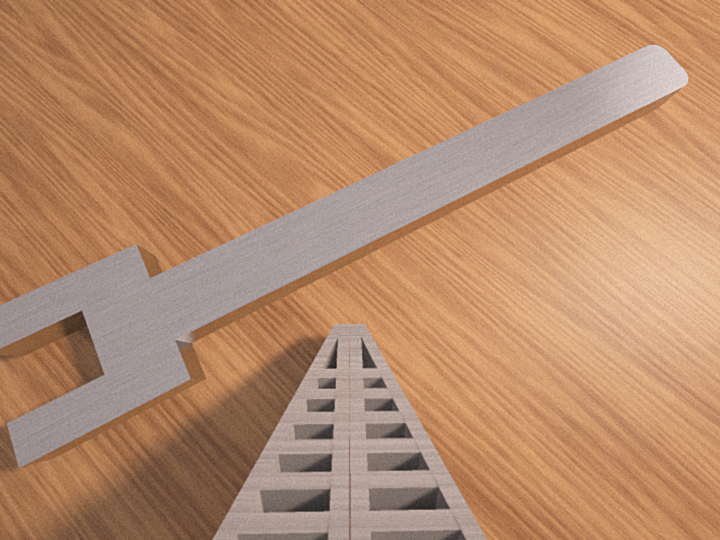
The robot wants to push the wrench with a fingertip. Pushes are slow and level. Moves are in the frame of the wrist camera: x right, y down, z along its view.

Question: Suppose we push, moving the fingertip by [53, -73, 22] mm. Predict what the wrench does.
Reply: It slides, and turns counterclockwise by about 10° (seen from above).

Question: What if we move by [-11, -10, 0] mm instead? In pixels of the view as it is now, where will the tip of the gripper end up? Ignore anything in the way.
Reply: [316, 309]

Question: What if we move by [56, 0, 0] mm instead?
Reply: [521, 338]

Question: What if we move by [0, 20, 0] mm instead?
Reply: [349, 400]

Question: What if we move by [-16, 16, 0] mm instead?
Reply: [300, 388]

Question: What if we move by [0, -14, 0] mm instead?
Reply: [349, 296]
